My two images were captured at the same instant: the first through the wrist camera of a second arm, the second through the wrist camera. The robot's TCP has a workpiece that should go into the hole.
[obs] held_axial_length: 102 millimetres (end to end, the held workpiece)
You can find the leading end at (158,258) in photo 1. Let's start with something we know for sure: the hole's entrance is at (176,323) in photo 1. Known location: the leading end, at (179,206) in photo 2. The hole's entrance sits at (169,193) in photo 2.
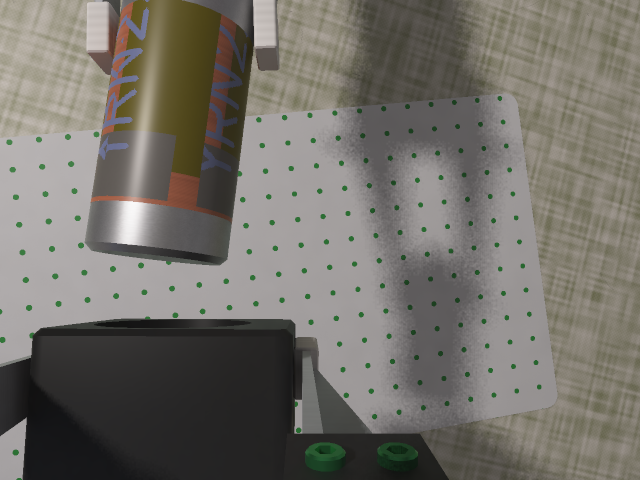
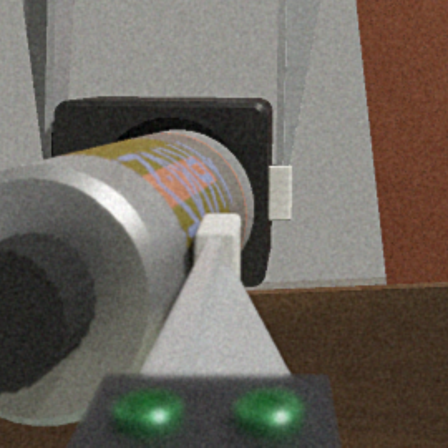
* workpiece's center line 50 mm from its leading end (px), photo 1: (179,103)
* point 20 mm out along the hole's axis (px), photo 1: (178,257)
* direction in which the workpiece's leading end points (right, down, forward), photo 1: [-0.10, 0.99, -0.11]
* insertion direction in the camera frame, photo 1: [0.00, 0.99, -0.11]
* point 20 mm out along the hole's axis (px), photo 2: (156,204)
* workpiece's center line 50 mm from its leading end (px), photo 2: (118,244)
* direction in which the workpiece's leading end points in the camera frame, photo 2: [0.12, 0.03, 0.99]
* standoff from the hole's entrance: 19.7 mm
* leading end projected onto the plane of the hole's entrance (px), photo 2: (190,194)
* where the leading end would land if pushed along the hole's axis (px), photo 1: (155,322)
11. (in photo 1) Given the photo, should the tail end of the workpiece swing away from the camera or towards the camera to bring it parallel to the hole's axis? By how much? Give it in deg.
away, 2°
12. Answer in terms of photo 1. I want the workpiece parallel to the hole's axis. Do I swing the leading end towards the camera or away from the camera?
towards
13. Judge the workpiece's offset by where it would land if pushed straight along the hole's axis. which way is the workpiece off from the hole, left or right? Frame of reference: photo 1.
left
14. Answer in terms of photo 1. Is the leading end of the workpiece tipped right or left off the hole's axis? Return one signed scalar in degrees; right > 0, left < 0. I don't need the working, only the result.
-5
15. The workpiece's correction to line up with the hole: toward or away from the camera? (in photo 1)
Toward
